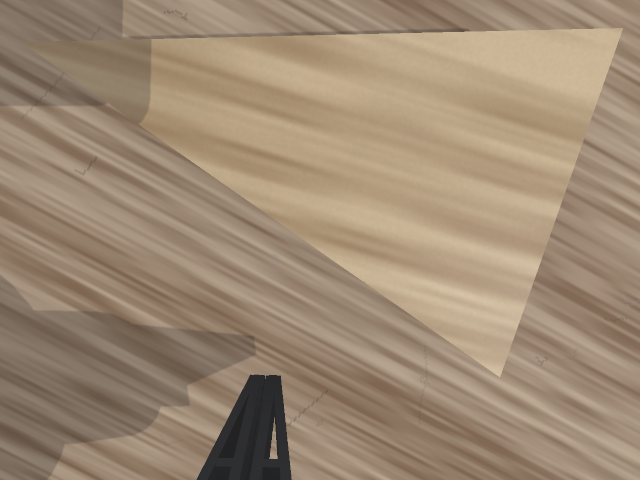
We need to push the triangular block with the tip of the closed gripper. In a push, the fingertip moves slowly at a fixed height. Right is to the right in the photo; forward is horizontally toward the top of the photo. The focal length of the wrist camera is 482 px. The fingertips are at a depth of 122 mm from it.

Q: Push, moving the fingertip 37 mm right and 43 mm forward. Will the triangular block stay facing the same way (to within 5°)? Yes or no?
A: No
